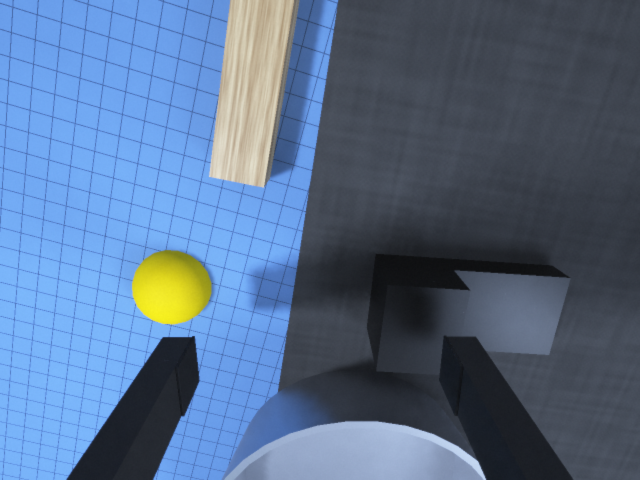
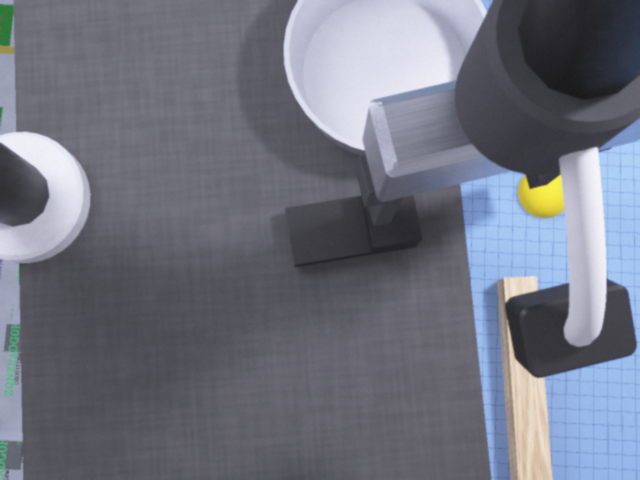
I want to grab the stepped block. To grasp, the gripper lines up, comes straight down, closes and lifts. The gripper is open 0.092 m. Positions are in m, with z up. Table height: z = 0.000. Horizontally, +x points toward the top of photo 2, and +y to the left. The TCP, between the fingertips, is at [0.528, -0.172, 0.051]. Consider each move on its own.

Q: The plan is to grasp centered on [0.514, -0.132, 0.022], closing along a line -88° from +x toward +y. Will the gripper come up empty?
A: No

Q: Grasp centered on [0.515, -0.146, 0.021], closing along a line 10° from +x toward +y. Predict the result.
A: A finger hits the pan on the way in.

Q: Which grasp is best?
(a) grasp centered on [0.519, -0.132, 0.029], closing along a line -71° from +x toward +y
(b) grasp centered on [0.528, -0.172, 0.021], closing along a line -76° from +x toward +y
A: (a)

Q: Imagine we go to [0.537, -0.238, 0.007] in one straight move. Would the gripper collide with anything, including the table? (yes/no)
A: yes

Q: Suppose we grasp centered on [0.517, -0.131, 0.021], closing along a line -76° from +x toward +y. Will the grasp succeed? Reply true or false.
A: true

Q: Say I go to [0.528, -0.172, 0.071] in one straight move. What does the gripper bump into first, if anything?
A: Nothing

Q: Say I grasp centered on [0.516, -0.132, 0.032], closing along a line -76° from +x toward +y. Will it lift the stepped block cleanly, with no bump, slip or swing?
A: Yes

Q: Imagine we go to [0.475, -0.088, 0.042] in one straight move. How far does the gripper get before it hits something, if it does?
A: All the way
